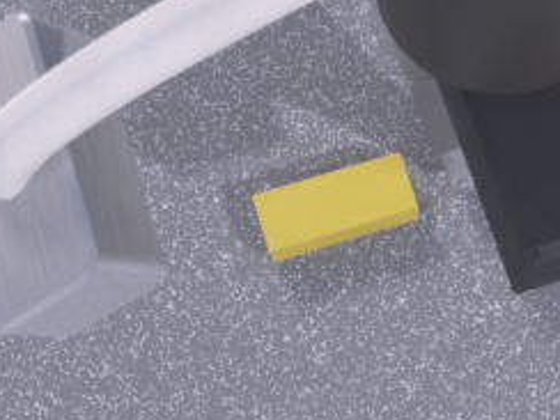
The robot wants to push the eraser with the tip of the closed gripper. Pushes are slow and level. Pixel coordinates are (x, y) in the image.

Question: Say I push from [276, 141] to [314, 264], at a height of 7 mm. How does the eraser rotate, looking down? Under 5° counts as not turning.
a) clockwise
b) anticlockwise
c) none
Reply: b
